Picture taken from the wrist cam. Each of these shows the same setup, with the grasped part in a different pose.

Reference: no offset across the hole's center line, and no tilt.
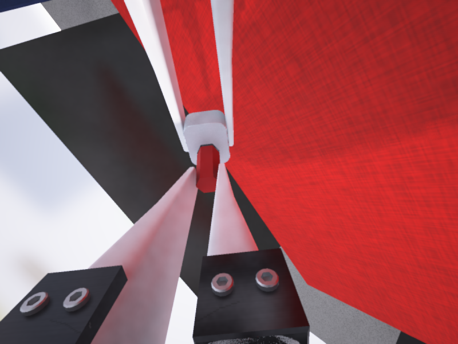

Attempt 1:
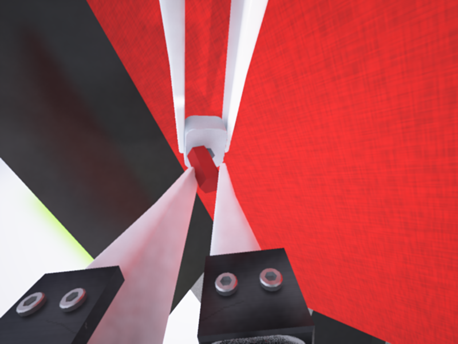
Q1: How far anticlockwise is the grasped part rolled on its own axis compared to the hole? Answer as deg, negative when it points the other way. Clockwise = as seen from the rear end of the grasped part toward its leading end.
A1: 2.6

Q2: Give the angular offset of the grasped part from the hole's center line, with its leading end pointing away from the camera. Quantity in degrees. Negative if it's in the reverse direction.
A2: -2.5

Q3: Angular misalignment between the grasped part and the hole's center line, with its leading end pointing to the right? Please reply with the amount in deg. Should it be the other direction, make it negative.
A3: -9.9
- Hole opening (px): (204, 155)
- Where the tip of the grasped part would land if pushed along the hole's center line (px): (197, 151)

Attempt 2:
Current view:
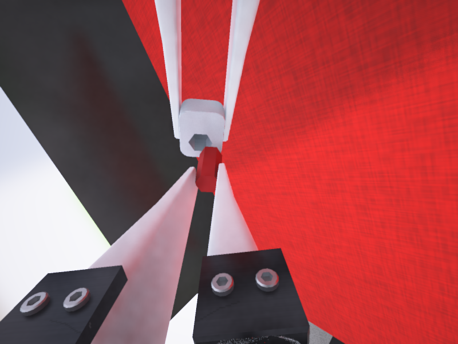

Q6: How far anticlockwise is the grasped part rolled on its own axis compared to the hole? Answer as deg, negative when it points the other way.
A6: 3.6

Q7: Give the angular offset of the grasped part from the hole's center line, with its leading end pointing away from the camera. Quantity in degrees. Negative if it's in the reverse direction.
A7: 3.1

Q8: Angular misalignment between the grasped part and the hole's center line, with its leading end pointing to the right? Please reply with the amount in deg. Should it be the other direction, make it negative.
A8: 4.9
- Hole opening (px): (200, 142)
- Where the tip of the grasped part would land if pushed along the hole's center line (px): (211, 154)

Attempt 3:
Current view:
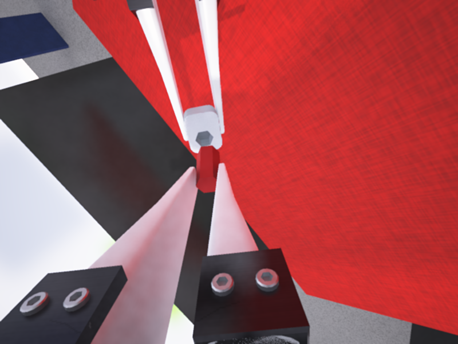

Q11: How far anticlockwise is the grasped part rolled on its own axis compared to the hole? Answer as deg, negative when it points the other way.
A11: 0.0

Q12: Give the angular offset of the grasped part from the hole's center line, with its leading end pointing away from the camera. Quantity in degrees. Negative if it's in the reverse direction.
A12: -8.6

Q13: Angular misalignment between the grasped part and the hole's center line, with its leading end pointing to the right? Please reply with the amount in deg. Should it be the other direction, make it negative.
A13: 7.6
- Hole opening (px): (204, 138)
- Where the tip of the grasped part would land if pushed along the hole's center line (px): (203, 130)

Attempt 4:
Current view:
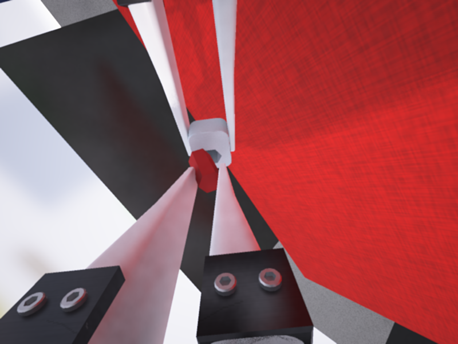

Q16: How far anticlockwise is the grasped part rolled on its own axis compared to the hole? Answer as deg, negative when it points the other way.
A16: 0.0

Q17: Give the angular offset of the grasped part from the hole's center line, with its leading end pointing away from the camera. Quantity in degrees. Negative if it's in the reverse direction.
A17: 11.8

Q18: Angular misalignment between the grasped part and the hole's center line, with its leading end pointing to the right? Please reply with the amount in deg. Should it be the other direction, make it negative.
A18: -15.5
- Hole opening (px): (211, 157)
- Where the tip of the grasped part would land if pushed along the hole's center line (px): (199, 151)

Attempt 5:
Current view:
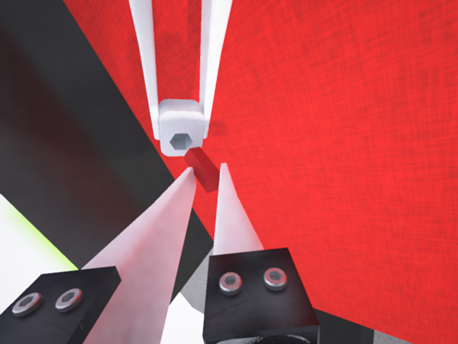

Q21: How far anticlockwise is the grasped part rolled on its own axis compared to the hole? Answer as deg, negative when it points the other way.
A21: -3.1

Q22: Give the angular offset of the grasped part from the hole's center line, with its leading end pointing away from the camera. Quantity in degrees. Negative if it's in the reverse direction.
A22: -2.5

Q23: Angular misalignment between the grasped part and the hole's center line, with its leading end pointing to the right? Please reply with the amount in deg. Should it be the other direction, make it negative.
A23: -16.0
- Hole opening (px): (181, 141)
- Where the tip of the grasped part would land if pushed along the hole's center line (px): (191, 147)

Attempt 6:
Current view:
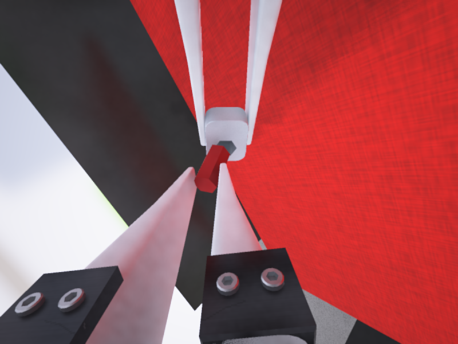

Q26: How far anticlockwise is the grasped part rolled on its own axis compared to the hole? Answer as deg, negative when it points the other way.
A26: 7.5

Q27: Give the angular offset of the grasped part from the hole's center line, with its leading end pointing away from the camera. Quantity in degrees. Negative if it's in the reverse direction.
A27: -0.7

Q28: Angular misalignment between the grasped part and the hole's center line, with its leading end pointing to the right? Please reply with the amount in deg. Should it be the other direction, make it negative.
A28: 20.4
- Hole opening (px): (225, 148)
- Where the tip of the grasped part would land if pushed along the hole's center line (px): (219, 148)

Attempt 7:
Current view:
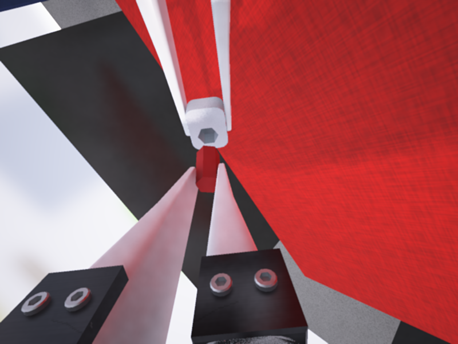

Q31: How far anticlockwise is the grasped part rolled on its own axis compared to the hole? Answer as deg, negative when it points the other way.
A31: -15.9

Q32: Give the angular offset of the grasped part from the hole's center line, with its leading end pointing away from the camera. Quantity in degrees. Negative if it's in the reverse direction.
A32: 0.0

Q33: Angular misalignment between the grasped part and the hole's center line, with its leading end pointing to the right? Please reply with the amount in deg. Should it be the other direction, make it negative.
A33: 0.0
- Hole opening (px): (208, 136)
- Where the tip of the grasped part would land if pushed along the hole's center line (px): (208, 135)
